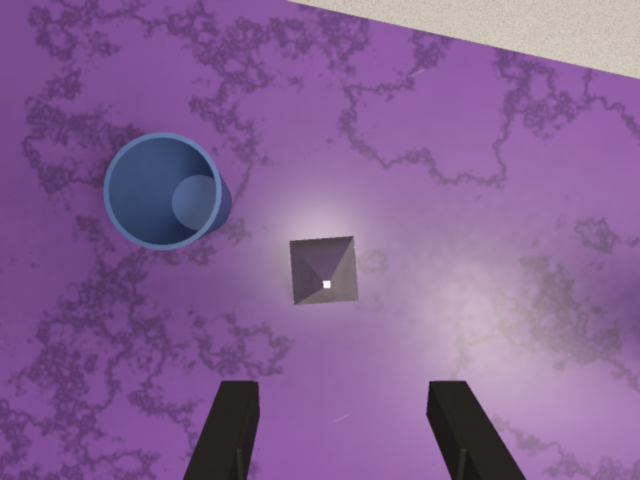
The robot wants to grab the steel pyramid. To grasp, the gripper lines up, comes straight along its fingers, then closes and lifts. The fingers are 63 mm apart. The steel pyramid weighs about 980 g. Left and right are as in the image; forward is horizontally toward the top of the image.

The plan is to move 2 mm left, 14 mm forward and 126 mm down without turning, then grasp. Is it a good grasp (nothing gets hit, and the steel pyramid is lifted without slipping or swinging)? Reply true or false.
false

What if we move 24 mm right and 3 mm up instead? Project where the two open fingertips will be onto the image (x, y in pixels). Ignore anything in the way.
(324, 401) and (496, 401)

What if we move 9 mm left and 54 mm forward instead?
(235, 253) and (403, 253)

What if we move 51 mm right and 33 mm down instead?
(379, 367) and (514, 366)

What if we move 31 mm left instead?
(177, 398) and (345, 398)

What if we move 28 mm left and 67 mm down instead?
(227, 346) and (341, 346)

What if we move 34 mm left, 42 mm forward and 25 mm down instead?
(191, 278) and (334, 278)

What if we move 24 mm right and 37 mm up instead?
(326, 456) and (554, 455)

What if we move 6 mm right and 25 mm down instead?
(280, 373) and (422, 373)
